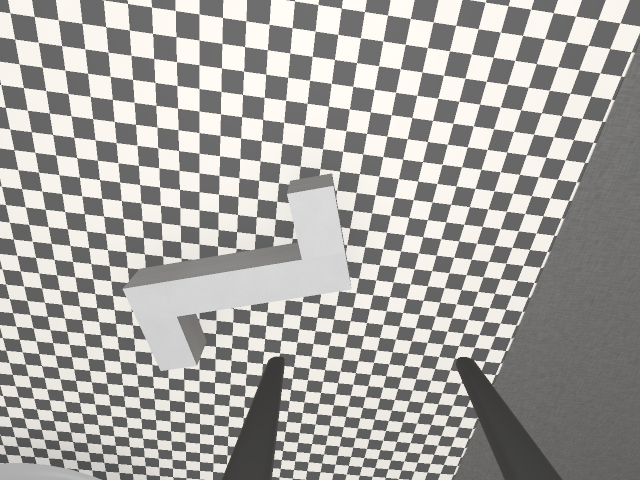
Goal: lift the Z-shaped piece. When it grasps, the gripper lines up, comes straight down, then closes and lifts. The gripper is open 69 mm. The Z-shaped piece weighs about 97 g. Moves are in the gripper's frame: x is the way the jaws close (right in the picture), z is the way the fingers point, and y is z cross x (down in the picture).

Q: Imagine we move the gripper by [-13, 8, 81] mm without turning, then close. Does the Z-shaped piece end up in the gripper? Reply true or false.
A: false

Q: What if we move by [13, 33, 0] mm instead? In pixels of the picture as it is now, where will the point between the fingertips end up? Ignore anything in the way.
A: [395, 420]

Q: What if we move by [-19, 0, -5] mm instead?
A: [322, 371]

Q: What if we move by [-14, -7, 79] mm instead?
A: [331, 256]

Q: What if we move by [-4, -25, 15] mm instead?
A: [360, 289]

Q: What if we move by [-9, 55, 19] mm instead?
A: [341, 420]

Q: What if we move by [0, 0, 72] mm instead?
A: [355, 272]

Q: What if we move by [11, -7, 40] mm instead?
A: [383, 292]

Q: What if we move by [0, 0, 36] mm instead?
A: [361, 309]
